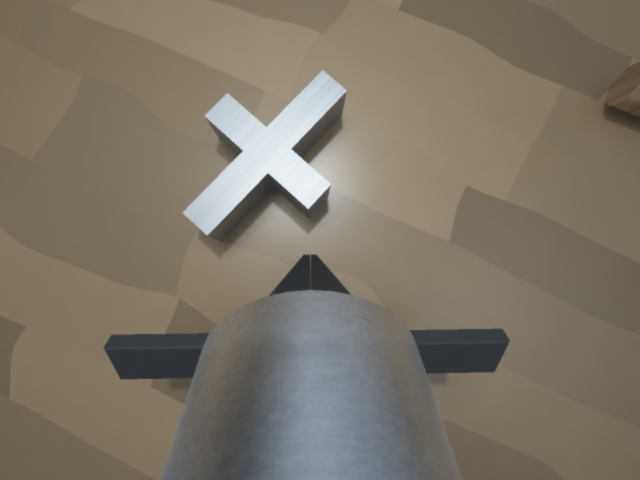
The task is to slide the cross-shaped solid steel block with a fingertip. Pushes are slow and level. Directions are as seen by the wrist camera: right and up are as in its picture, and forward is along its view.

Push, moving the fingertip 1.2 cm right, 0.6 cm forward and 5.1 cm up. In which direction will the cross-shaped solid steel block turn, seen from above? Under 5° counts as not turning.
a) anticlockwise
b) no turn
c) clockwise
a

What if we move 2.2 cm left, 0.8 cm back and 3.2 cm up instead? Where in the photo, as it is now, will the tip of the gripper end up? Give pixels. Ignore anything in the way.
[260, 192]

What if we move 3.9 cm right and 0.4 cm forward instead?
[392, 262]
